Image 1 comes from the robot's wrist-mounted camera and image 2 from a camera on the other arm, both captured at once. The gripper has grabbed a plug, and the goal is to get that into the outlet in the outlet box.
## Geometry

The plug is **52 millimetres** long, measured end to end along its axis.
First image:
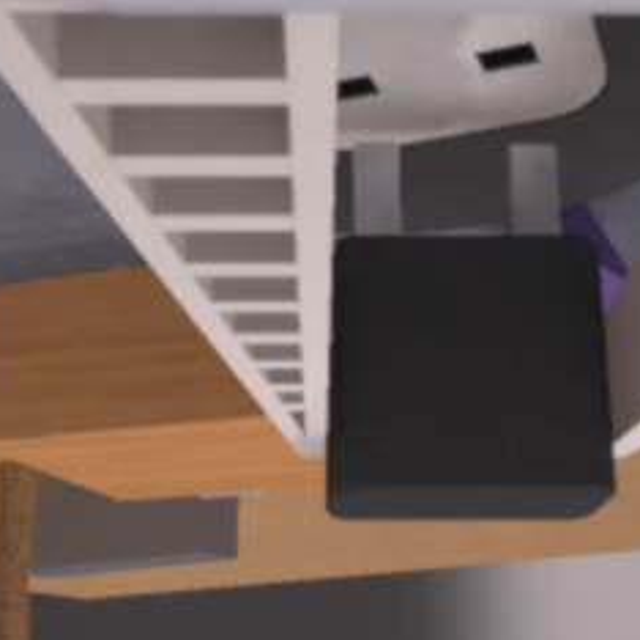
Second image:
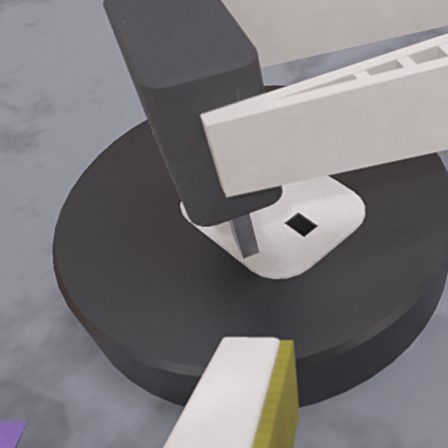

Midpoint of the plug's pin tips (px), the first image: (452, 148)
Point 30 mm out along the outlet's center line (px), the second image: (253, 111)
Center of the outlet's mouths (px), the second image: (272, 204)
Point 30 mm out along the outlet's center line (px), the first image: (432, 283)
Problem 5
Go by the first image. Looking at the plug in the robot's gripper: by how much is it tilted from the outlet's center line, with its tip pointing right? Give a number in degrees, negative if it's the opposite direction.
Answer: 0
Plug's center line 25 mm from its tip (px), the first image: (458, 314)
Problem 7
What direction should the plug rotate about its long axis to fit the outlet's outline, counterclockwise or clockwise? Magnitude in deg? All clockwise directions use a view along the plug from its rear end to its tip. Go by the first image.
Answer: 21 degrees counterclockwise
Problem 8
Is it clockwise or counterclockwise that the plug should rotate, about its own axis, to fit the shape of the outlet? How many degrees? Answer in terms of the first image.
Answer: 21 degrees counterclockwise
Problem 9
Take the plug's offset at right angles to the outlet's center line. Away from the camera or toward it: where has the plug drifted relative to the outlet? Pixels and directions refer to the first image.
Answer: Away from it
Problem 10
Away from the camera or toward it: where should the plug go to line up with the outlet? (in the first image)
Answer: Toward it
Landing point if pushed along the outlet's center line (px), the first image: (451, 117)
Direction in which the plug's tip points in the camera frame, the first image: [0.00, -0.96, 0.29]
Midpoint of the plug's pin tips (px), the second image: (232, 217)
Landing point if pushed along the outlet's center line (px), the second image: (236, 231)
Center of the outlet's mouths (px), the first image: (426, 73)
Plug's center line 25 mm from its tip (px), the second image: (209, 138)
